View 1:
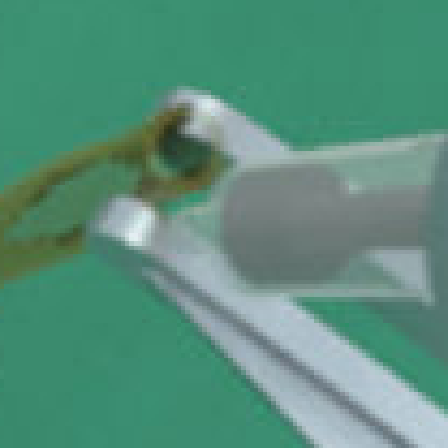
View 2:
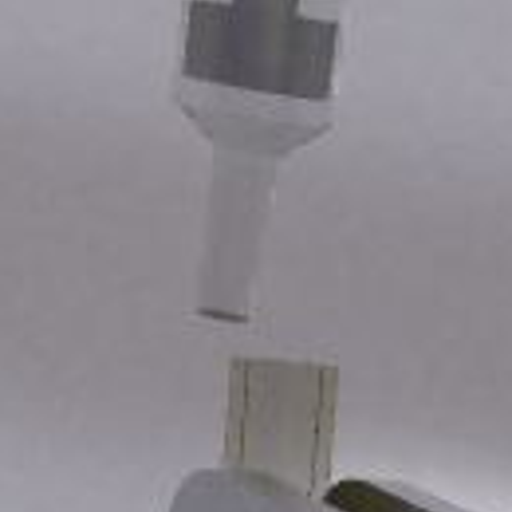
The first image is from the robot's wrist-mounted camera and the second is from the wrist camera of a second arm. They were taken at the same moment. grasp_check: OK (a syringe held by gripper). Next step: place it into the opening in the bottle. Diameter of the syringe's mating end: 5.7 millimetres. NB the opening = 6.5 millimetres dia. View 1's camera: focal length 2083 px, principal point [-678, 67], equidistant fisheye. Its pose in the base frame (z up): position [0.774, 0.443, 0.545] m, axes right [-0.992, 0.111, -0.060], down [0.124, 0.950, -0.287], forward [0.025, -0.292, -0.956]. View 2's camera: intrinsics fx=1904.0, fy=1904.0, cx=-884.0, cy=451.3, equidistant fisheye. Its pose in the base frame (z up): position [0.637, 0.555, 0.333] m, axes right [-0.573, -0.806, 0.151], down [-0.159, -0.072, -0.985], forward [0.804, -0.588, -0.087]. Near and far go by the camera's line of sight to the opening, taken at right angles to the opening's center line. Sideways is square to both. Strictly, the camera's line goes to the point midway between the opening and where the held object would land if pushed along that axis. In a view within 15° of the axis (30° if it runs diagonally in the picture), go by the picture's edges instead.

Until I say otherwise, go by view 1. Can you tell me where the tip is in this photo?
[186, 232]

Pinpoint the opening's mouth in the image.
[185, 147]

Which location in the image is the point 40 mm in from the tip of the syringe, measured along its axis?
[398, 218]

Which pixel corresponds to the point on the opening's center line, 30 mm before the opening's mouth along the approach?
[284, 97]

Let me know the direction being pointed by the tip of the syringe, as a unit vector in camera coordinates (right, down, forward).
[-0.07, 0.10, 0.99]

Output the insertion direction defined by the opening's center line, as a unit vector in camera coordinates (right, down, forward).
[0.10, 0.19, 0.98]

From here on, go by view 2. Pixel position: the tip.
[222, 315]

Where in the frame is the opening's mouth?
[285, 361]

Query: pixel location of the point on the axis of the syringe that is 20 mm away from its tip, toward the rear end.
[258, 60]

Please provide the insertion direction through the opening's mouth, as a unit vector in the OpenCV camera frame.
[-0.05, 0.99, 0.10]

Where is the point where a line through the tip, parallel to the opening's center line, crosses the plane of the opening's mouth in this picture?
[219, 356]

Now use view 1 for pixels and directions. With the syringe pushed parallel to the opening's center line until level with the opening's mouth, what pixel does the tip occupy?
[176, 235]

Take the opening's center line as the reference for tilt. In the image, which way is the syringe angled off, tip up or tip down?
Tip up

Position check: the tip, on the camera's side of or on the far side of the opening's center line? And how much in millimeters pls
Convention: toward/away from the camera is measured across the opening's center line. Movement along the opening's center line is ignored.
Camera's side, 5 mm

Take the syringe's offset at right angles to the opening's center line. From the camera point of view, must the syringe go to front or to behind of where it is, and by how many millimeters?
To behind, 5 mm

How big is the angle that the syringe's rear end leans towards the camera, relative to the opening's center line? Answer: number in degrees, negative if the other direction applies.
-7

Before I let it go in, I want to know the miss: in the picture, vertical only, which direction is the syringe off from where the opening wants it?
Down
